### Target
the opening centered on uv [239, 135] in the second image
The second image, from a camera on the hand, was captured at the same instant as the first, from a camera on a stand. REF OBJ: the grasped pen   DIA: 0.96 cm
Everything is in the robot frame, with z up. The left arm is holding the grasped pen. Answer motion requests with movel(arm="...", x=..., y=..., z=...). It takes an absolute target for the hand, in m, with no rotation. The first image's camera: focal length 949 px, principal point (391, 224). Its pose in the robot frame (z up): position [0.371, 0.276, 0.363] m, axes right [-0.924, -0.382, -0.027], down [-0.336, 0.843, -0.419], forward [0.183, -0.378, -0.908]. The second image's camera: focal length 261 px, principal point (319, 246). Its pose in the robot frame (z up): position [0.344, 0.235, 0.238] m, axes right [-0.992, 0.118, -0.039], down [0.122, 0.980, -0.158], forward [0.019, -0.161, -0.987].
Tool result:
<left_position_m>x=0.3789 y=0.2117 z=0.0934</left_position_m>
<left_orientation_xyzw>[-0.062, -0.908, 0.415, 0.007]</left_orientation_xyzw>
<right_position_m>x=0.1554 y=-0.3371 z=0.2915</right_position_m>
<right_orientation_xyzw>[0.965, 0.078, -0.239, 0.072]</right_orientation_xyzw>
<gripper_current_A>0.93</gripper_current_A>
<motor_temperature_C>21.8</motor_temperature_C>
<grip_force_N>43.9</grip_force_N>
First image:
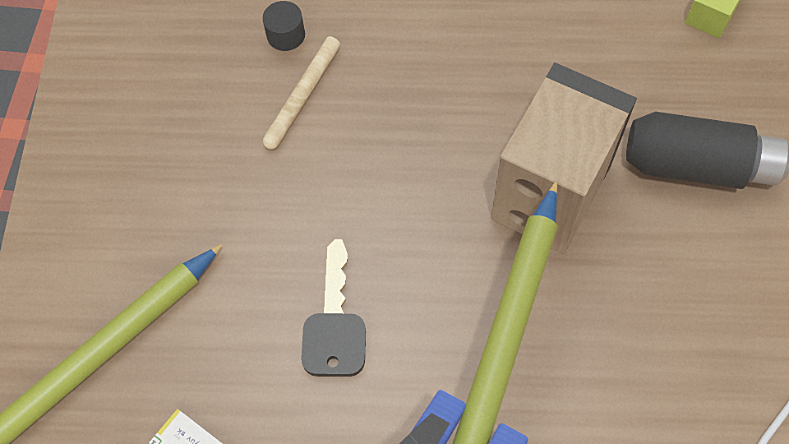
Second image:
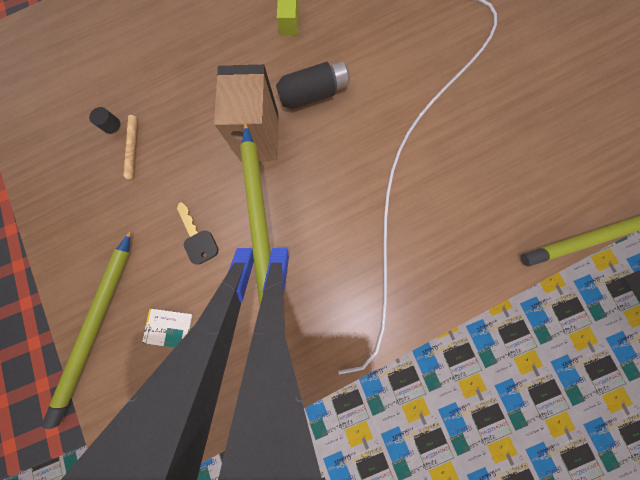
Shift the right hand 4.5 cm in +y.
movel(arm="right", x=0.1554, y=-0.2921, z=0.2915)

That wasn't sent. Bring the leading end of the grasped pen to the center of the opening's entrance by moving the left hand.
movel(arm="left", x=0.3871, y=0.2105, z=0.0812)
